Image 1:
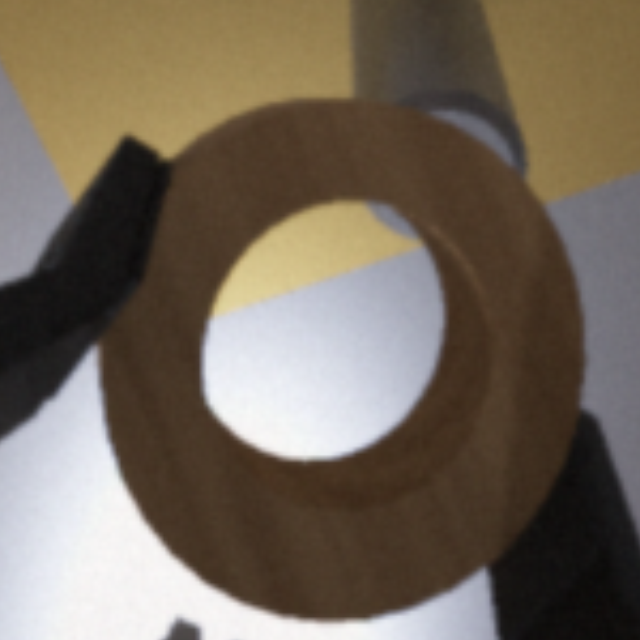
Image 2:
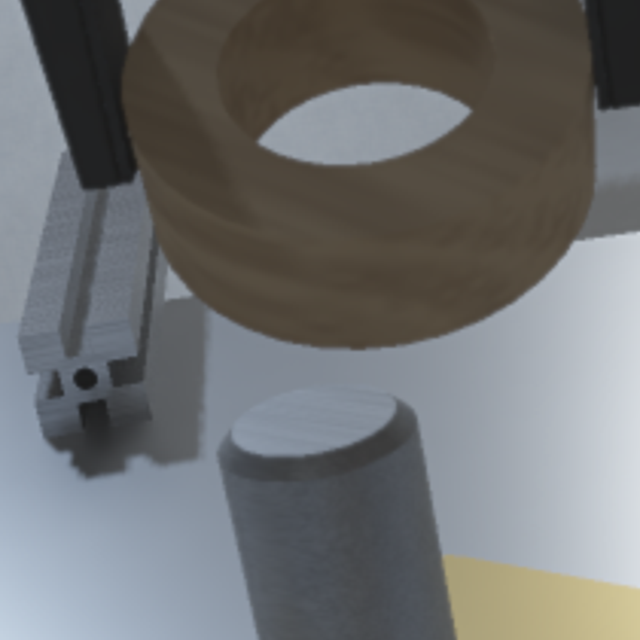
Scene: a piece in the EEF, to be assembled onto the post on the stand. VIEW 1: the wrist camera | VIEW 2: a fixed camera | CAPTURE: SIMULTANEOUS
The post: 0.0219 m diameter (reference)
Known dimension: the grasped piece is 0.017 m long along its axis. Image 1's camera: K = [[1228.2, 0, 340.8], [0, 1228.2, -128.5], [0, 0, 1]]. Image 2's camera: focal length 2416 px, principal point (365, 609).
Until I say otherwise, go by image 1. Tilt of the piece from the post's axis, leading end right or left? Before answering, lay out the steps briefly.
Leading end at (318, 319)
10 mm back along its center line: (337, 338)
If it were straight, that would be at (317, 381)
The difference has a component of 23.2 px right
At about 9.86 px/mm, that's 23.2 / 9.86 = 2.4 mm
Its tail end leans asin(2.4 / 10) = 14° that way, so its leading end points left
Answer: left
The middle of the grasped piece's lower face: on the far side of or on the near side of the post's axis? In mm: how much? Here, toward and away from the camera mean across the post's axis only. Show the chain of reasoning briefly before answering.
Image 1: leading end at (318, 319), post at (442, 175)
Image 2: leading end at (371, 178), post at (313, 418)
Let g be the gap along the axis, d the offset away from image 1's camera, and s the offset to the right in image 1
s ≈ -15.5 mm
In image 1 it looks 13.0 mm out along the axis: 0.51 g + 0.86 d + 0.08 s = 13.0
In image 2 it looks 23.9 mm out along the axis: 0.92 g + 0.34 d - 0.2 s = 23.9
Solving: g = 21.1 mm, d = 4.0 mm
Answer: 4.0 mm to the far side
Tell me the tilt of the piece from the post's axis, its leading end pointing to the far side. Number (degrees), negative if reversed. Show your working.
Leading end at (318, 319)
10 mm back along its center line: (337, 338)
If it were straight, that would be at (317, 381)
The difference has a component of 33.9 px to the near side
At about 8.39 px/mm, that's 33.9 / 8.39 = 4.0 mm
Its tail end leans asin(4.0 / 10) = 24° that way, so its leading end points to the far side
Answer: 24
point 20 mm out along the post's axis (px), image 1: (458, 270)
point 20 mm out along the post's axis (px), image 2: (278, 243)
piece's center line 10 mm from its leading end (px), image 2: (362, 111)
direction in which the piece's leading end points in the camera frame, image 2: [0.10, 0.55, 0.83]
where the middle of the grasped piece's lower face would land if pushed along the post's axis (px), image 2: (404, 358)
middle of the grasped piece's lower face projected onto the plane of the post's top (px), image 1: (320, 214)
